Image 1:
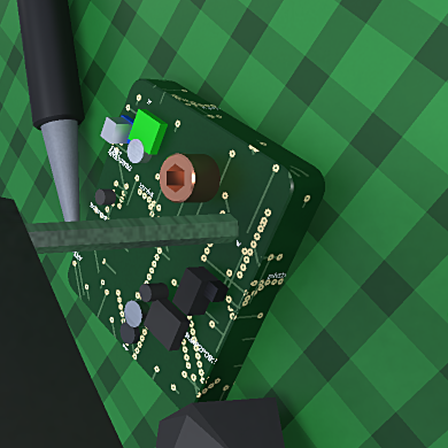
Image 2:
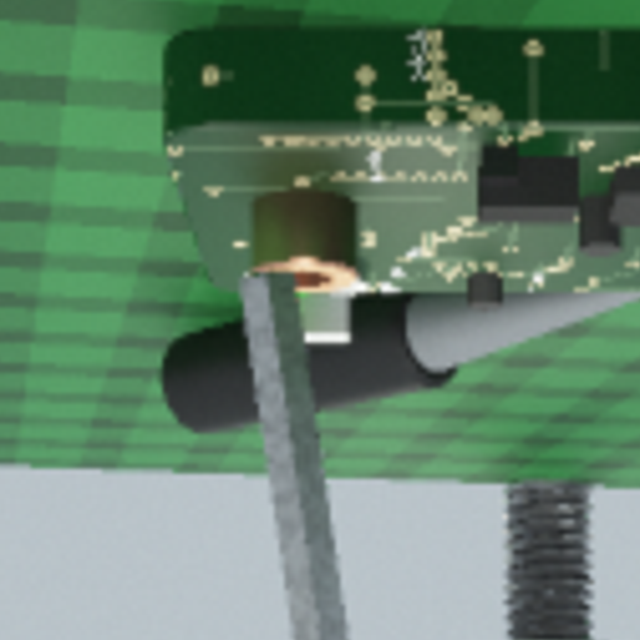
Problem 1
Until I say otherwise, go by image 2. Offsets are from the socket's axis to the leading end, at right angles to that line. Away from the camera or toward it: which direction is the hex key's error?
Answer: Toward the camera.

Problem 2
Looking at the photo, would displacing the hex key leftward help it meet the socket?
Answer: No

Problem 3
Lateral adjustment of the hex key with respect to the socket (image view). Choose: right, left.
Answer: Right

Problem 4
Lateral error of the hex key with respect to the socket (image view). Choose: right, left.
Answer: Left

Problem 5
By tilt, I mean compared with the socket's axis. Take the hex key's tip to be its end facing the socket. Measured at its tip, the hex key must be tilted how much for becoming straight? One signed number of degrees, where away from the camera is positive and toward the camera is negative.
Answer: +10°

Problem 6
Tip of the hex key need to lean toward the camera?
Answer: No

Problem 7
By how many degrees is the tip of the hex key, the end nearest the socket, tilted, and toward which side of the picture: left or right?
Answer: 9° to the left
